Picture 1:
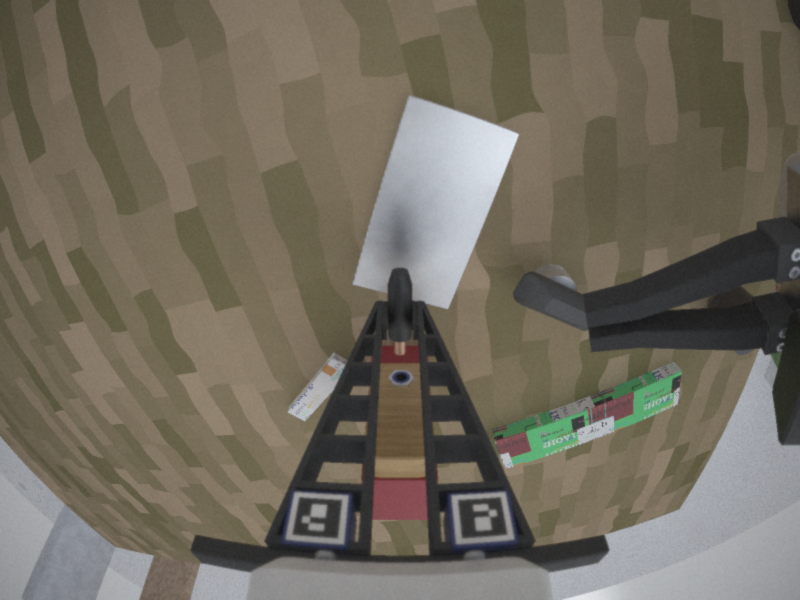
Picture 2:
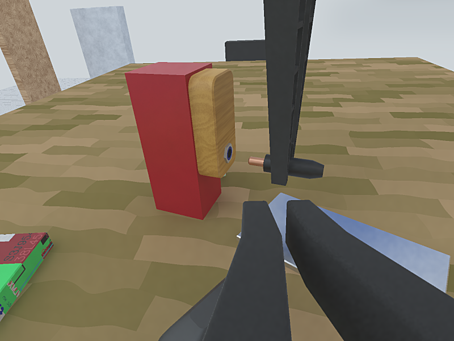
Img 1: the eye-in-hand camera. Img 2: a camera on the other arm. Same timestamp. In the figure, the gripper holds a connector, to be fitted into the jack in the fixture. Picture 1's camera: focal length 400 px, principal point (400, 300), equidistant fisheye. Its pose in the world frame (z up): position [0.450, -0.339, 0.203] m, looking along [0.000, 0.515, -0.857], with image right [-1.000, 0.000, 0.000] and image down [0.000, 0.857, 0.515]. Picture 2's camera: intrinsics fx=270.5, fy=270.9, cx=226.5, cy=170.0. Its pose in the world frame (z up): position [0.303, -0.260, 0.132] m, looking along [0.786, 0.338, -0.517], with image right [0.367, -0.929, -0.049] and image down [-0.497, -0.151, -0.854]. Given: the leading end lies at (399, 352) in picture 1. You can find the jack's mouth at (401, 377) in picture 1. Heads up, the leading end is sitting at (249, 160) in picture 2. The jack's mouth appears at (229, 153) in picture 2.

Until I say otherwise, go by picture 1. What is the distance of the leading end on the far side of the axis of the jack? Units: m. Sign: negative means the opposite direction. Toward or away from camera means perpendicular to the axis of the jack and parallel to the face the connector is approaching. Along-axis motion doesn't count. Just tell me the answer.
0.0037
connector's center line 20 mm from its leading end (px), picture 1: (399, 320)
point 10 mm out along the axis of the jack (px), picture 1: (401, 362)
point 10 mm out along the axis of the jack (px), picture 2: (243, 155)
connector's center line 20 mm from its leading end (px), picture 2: (279, 164)
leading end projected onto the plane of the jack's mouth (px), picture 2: (230, 157)
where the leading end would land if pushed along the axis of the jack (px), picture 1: (399, 372)
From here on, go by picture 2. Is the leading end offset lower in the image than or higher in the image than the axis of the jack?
lower
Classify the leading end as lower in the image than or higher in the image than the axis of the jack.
lower
